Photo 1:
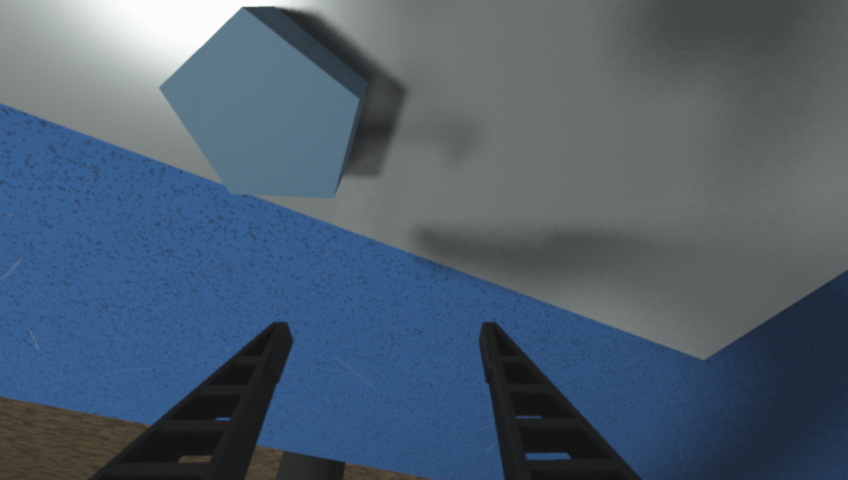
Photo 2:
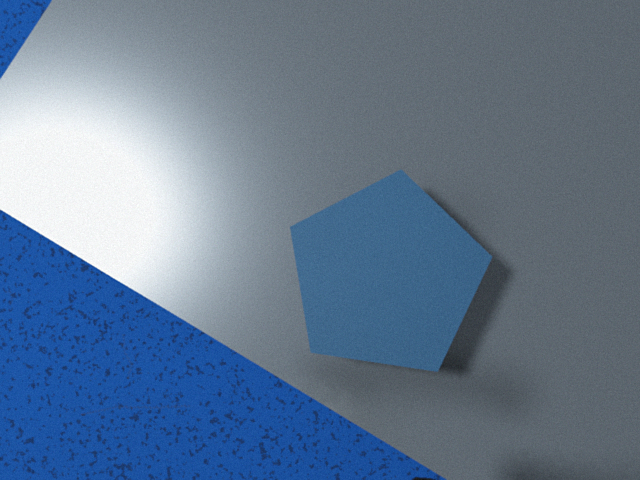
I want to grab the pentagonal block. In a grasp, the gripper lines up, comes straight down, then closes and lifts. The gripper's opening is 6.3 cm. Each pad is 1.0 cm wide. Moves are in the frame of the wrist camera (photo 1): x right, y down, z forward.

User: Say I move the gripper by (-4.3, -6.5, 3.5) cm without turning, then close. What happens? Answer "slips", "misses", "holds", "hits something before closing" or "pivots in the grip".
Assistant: holds

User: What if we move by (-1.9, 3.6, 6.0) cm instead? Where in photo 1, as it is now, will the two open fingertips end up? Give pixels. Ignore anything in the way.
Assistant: (300, 369) and (422, 368)

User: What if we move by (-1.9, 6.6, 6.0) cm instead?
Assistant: (300, 427) and (423, 427)

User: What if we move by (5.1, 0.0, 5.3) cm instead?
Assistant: (438, 301) and (565, 301)

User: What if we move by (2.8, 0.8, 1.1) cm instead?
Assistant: (381, 344) and (551, 344)
